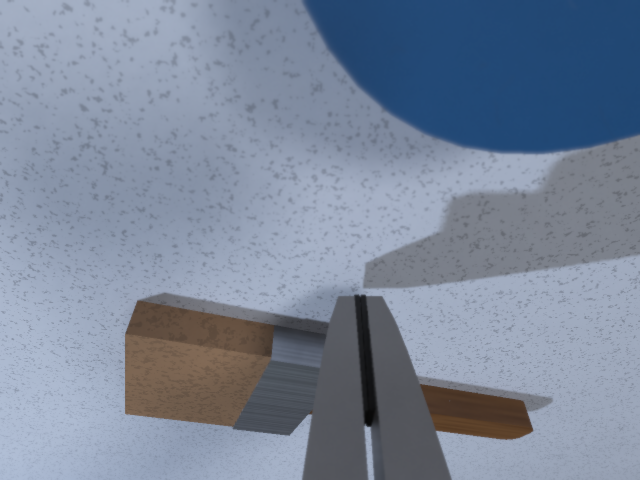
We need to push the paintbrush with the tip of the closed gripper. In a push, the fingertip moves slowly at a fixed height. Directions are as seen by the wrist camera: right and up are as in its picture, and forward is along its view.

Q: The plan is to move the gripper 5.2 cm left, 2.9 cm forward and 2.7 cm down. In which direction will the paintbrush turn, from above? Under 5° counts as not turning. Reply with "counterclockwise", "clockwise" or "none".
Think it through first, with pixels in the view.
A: The push goes from (358, 305) to (205, 366).
In the view, it goes mostly left.
The center of mass is at (296, 389).
The push's line passes above the center of mass.
Pushing left, above the center of mass, turns it counterclockwise.
Answer: counterclockwise

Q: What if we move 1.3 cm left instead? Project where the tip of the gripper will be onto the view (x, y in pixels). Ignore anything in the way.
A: (314, 305)

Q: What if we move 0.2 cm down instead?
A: (358, 311)

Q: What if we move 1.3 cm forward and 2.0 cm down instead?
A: (354, 362)
